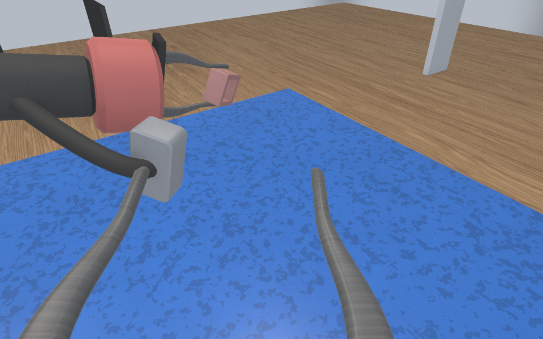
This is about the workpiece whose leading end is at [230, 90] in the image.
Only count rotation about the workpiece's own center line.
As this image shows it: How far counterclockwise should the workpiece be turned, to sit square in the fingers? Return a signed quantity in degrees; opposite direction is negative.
18

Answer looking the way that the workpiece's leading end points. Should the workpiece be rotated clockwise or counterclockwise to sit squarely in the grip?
clockwise
